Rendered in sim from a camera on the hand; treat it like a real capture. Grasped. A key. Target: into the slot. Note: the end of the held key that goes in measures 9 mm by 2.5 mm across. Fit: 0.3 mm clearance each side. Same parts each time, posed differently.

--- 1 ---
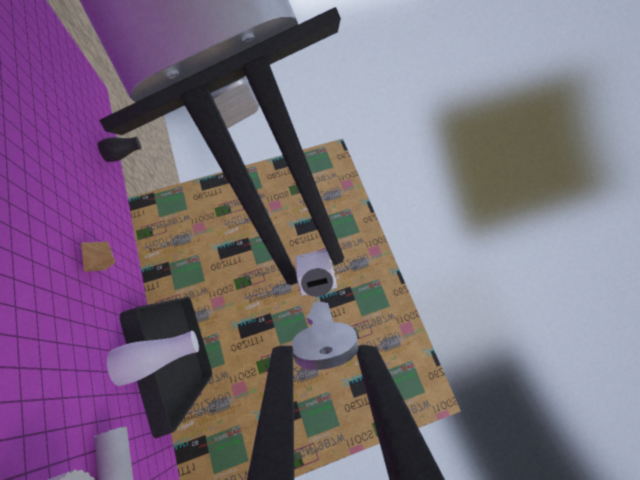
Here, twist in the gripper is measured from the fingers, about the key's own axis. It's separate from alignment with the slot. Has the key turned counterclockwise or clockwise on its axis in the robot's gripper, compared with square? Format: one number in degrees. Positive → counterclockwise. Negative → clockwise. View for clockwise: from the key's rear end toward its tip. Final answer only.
12.6
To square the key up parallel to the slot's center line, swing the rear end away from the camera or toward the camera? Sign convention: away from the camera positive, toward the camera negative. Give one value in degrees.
7.0
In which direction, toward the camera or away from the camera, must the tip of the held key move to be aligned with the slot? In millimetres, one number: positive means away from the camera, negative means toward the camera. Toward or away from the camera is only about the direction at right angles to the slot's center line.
4.6
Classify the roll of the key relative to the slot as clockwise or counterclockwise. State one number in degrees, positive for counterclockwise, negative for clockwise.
-2.4
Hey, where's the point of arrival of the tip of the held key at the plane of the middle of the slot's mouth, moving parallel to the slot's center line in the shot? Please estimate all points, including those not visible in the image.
[311, 274]
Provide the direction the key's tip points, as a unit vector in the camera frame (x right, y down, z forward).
[-0.10, -0.26, 0.96]
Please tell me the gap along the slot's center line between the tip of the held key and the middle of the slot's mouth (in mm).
26.0 mm

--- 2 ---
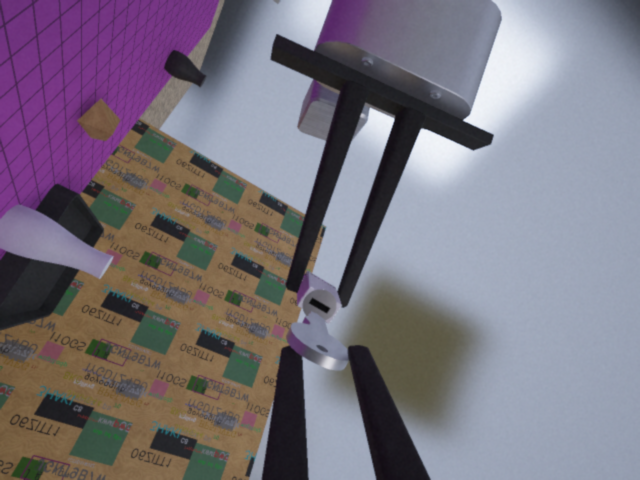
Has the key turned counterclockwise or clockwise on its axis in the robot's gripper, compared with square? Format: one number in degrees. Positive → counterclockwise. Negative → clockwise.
-25.0
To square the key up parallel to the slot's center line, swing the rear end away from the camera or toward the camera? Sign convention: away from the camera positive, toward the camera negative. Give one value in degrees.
5.3
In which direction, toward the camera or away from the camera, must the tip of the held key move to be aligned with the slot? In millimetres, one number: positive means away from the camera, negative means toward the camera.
2.9
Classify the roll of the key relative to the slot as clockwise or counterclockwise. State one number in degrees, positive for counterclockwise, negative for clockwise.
5.7
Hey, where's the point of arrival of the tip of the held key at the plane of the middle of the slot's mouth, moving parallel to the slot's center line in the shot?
[310, 300]
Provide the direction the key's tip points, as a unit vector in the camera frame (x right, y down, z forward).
[-0.08, -0.13, 0.99]
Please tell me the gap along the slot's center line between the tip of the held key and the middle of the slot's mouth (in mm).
14.8 mm

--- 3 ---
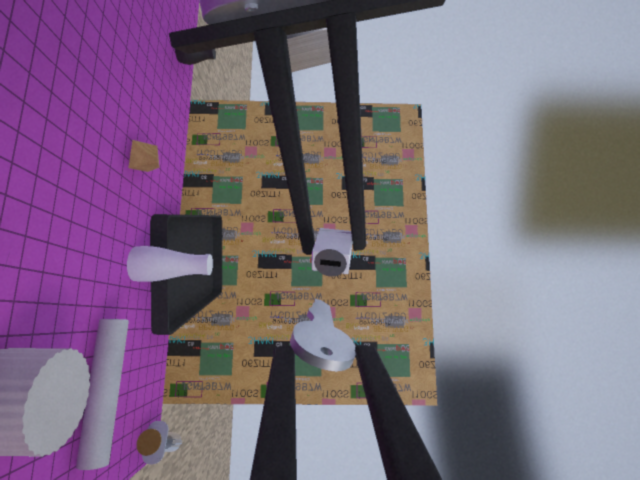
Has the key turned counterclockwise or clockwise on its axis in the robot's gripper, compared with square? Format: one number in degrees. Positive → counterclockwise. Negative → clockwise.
-15.9
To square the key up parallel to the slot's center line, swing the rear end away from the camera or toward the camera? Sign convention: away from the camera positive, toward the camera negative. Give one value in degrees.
14.8
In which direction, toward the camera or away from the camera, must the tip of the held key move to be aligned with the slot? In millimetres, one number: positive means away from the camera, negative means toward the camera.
-0.4
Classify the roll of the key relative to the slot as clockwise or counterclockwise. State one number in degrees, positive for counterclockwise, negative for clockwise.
-15.9
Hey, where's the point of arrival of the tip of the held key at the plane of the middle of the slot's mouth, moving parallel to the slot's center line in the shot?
[326, 262]
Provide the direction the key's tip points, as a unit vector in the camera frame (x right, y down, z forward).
[-0.07, -0.30, 0.95]
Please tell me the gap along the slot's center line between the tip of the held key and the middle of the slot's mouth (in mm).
28.0 mm

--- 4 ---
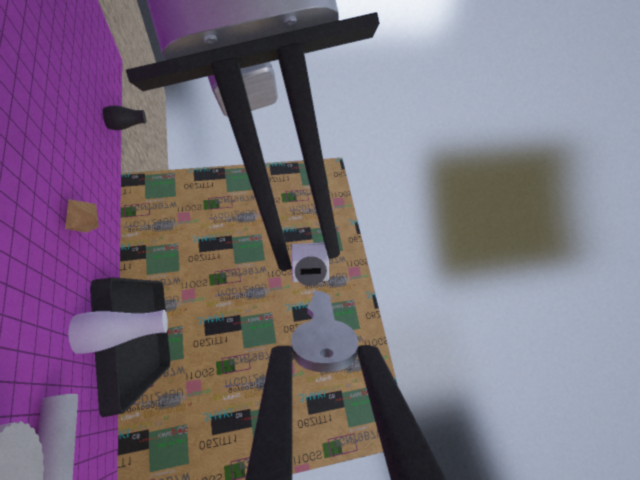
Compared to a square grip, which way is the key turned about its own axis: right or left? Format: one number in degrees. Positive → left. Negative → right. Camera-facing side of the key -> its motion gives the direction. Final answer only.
2.0
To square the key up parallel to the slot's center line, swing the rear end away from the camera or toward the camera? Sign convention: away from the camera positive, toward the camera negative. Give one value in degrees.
-4.3
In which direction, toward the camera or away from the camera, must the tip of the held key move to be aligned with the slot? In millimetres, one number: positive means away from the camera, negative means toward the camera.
3.3
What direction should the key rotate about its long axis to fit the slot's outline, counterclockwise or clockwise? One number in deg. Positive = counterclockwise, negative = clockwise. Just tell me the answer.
1.9
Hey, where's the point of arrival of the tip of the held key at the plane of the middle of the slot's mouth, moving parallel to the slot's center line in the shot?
[312, 264]
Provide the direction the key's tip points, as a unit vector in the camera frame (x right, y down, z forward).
[-0.09, -0.41, 0.91]
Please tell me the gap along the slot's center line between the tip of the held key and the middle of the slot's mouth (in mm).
28.1 mm

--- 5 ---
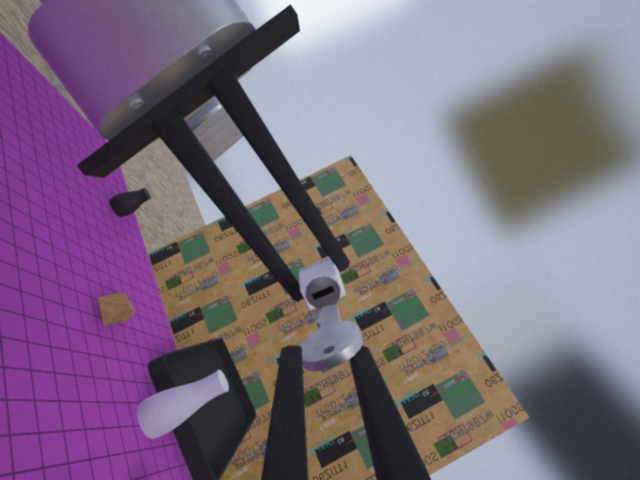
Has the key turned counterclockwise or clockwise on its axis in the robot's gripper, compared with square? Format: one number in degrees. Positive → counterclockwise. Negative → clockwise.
25.4
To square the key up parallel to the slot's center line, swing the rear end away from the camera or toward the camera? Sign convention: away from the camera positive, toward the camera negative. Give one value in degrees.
5.8
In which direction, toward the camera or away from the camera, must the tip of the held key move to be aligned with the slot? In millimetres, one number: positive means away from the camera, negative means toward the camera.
-1.5
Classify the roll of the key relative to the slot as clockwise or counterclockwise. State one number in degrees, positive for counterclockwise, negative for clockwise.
-0.1
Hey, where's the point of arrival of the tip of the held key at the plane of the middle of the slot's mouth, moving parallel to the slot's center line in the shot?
[324, 296]
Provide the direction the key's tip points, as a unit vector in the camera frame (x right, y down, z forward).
[-0.02, -0.21, 0.98]
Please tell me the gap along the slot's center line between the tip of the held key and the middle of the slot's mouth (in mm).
11.5 mm

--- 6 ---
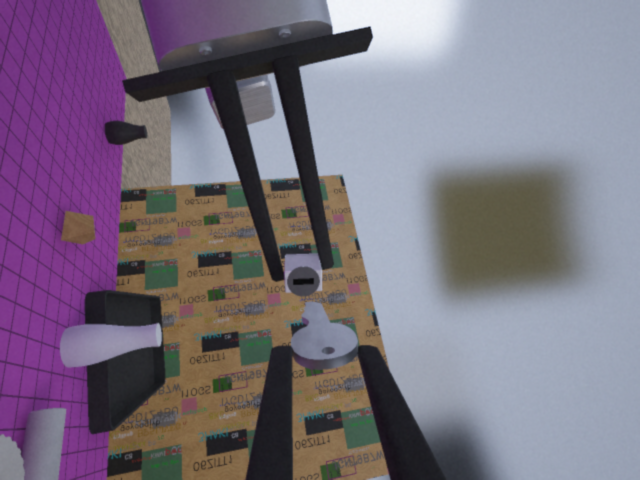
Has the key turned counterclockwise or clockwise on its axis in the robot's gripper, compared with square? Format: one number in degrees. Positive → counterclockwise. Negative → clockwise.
6.4
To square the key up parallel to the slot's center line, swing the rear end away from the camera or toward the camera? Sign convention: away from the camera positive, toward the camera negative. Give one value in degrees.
1.0
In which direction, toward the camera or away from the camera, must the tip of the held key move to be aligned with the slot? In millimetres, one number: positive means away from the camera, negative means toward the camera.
0.9
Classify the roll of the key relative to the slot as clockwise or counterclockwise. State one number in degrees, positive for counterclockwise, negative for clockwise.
2.8
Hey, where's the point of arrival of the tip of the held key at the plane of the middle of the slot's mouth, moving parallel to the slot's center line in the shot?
[306, 279]
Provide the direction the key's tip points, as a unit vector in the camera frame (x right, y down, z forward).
[-0.20, -0.27, 0.94]
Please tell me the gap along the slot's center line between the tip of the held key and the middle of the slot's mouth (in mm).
24.7 mm
